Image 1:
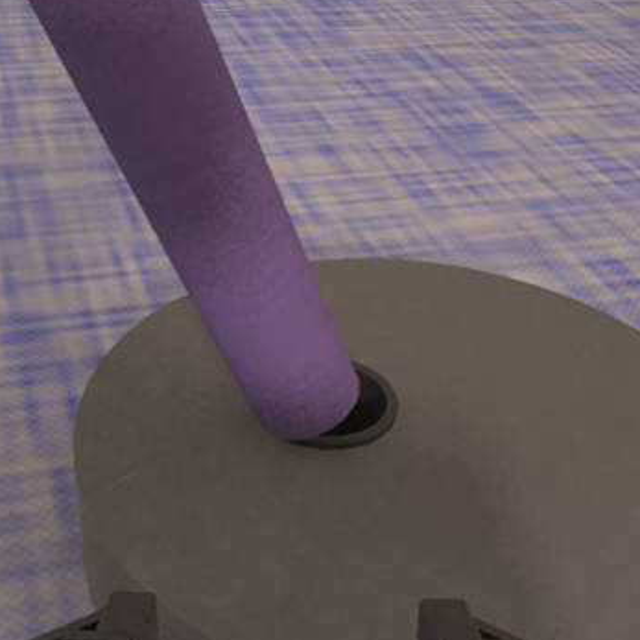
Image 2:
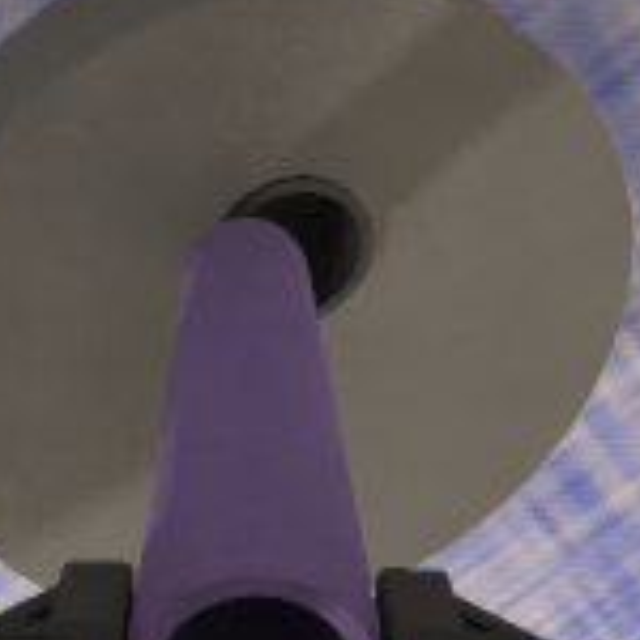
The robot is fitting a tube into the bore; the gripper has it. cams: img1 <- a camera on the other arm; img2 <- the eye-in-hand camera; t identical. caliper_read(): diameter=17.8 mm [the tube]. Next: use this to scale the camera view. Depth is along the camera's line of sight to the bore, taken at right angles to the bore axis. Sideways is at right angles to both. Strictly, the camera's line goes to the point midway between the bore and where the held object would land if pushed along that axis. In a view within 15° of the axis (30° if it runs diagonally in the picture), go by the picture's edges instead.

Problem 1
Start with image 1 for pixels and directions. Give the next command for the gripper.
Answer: Swing the tube's back end 22° right and 11° away from the camera, pivoting on its leading end. Shift the tube 3.1 mm right and 8.3 mm away from the camera. Then slide it straight in.
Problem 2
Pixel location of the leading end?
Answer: [306, 397]
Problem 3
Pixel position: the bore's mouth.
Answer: [325, 397]
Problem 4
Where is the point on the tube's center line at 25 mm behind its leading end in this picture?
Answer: [252, 285]
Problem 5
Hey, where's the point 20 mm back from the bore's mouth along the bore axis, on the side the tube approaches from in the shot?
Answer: [335, 297]
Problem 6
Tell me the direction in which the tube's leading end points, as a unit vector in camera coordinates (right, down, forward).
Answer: [0.35, 0.63, 0.70]
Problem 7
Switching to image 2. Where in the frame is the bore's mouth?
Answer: [292, 256]
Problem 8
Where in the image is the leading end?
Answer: [246, 278]
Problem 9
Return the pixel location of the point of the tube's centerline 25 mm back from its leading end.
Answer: [247, 323]
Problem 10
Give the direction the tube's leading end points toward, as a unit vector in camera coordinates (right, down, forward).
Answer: [0.02, -0.27, 0.96]
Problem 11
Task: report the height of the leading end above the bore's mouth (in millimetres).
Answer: 5.7
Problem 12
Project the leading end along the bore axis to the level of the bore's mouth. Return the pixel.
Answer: [235, 258]
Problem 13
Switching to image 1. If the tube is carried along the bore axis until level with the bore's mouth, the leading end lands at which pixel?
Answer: [304, 424]
